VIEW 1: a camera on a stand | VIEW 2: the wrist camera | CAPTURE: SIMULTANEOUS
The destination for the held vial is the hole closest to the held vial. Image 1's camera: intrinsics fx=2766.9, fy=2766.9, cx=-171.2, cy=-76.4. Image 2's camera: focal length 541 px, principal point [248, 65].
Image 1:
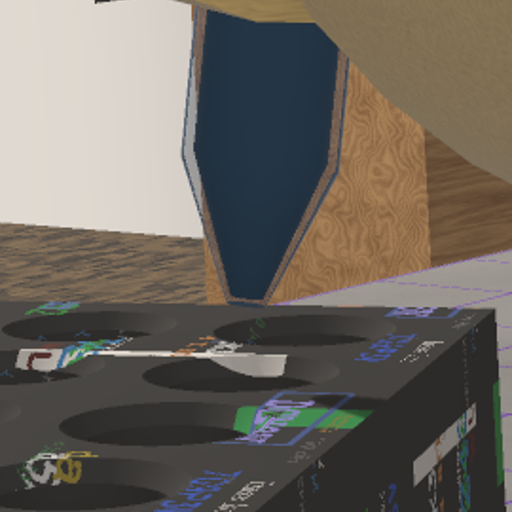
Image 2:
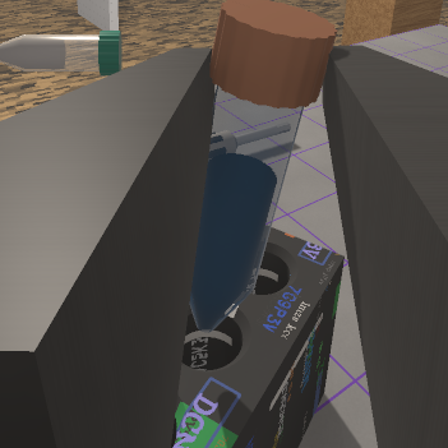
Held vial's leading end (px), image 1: [246, 304]
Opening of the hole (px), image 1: [240, 372]
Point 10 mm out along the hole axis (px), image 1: [235, 281]
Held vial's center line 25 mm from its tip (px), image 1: [268, 71]
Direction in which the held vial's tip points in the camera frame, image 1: [-0.10, 1.00, 0.01]
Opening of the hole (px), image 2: [207, 332]
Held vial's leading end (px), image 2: [205, 324]
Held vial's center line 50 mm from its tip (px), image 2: [251, 132]
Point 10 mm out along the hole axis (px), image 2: [208, 300]
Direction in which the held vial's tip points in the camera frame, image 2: [-0.21, 0.91, 0.36]
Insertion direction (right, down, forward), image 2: [-0.06, 0.93, 0.36]
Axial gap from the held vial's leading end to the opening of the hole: 8.3 mm
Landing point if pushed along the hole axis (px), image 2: [204, 352]
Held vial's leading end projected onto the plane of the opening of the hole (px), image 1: [250, 382]
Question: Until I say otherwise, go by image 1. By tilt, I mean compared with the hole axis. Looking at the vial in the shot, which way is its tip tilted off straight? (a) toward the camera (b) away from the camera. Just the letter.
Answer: a
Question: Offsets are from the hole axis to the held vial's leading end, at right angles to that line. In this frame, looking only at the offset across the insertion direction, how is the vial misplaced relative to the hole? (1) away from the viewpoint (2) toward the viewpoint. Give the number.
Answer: 2
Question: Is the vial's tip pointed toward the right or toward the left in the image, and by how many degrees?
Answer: Toward the left, 8.5°
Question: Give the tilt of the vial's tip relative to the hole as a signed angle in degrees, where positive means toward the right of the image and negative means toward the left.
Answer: -8.5°
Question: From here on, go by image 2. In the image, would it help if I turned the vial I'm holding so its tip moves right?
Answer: Yes
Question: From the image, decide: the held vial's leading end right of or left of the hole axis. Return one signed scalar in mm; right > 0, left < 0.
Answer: -0.5
